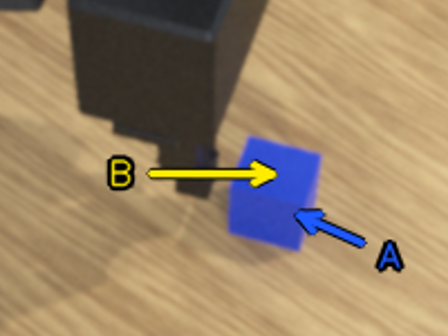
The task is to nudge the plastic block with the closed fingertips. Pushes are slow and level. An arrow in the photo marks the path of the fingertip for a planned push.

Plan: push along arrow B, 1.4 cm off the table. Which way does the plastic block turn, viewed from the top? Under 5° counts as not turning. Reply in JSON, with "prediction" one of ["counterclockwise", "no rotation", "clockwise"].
{"prediction": "clockwise"}
